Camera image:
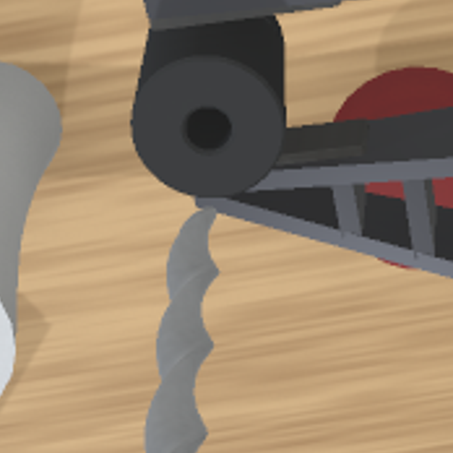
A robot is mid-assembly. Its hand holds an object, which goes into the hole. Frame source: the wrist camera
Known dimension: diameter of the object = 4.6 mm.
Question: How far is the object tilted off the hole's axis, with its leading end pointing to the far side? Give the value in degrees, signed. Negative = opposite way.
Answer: -1
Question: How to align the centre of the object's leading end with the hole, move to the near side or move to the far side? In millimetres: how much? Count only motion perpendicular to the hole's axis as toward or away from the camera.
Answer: Far side, 2 mm
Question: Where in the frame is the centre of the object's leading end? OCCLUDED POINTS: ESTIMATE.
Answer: (197, 223)
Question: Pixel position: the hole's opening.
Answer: (208, 130)
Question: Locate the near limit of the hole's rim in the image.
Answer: (210, 109)
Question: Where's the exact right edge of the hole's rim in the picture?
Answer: (231, 133)
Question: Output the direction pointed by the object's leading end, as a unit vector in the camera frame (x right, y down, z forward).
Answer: [-0.04, -0.57, 0.82]
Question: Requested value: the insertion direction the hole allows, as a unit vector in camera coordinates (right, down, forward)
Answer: [-0.05, -0.56, 0.83]
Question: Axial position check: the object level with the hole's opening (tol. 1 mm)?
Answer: No
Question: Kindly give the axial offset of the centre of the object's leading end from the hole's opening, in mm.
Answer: 24 mm
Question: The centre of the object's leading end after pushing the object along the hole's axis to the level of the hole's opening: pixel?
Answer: (208, 116)
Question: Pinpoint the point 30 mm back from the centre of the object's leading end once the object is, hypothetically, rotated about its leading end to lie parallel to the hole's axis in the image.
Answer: (179, 419)
